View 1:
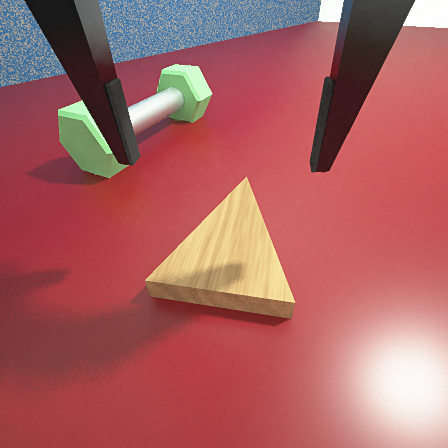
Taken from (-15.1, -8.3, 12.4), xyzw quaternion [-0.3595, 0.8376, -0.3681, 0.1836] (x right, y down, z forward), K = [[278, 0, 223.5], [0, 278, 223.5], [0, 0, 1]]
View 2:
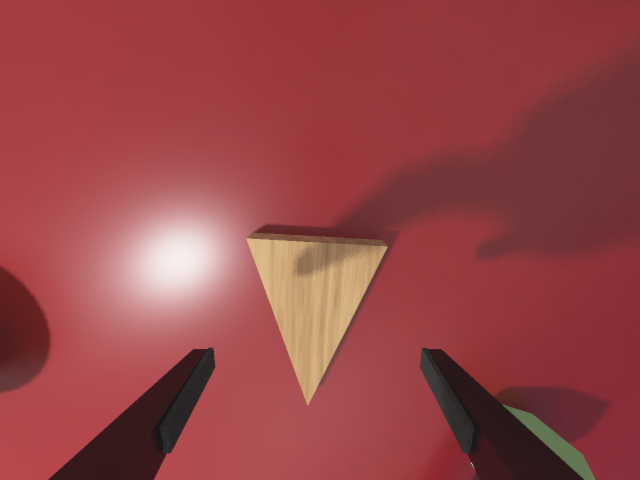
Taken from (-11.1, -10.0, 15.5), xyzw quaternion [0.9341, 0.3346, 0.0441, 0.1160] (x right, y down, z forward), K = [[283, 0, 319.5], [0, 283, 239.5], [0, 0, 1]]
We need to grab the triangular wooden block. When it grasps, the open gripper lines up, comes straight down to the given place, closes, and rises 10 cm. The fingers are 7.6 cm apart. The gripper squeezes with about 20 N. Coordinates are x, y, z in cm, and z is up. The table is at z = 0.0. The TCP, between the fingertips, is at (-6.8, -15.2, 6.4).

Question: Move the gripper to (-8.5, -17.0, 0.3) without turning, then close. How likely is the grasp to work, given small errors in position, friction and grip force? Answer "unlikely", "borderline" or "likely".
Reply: unlikely

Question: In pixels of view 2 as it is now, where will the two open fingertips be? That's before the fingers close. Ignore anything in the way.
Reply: (210, 292) and (341, 293)
